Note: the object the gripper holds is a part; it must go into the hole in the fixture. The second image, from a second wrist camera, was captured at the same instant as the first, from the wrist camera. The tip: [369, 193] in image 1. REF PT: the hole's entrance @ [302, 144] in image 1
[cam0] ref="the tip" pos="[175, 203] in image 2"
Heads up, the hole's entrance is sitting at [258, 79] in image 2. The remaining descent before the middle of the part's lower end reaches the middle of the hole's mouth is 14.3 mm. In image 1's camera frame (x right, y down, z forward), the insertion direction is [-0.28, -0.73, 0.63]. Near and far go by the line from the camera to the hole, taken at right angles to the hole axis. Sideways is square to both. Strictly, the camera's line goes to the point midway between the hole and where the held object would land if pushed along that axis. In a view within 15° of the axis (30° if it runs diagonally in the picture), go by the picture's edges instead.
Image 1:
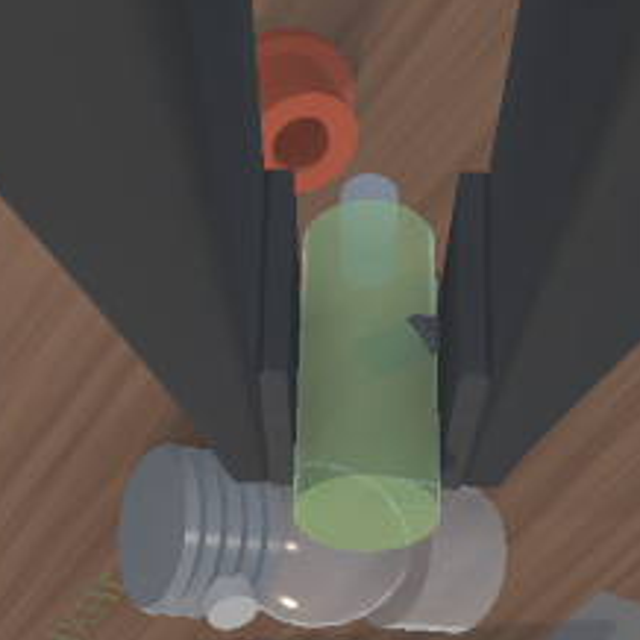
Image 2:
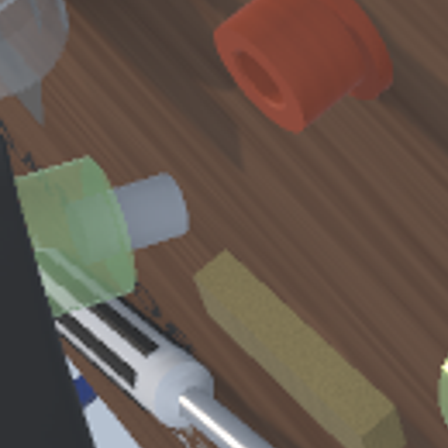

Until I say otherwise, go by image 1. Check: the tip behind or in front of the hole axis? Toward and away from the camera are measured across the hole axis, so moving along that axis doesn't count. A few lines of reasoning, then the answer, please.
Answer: Image 1: tip at [369, 193], hole at [302, 144]
Image 2: tip at [175, 203], hole at [258, 79]
Let g be the gap along the axis, d the offset away from image 1's camera, and s the offset to the right in image 1
s ≈ 3.7 mm
In image 1 it looks 7.4 mm out along the axis: 0.62 g + 0.78 d - 0.01 s = 7.4
In image 2 it looks 13.4 mm out along the axis: 0.95 g + 0.29 d + 0.07 s = 13.4
Solving: g = 14.4 mm, d = -1.9 mm
Final answer: In front

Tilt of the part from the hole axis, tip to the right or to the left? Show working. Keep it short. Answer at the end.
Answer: Tip at [369, 193]
30 mm back along its center line: [367, 438]
If it were straight, that would be at [477, 392]
The difference has a component of 119.4 px to the left
At about 11.25 px/mm, that's 119.4 / 11.25 = 10.6 mm
Its tail end leans asin(10.6 / 30) = 21° that way, so its tip points to the right
Final answer: Right

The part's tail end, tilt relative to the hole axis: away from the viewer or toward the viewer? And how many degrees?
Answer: 1 degree away

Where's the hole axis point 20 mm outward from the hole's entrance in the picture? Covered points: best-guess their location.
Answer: [360, 257]

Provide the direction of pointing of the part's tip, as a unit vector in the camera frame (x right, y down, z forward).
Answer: [0.03, -0.85, 0.52]

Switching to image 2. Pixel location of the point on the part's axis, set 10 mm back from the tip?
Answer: [77, 233]

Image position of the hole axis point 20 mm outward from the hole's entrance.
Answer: [101, 206]

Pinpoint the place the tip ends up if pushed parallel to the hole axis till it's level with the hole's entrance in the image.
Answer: [288, 111]

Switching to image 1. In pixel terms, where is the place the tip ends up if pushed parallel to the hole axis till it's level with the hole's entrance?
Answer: [326, 115]

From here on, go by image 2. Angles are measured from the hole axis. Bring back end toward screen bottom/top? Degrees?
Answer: Toward screen bottom, 20°
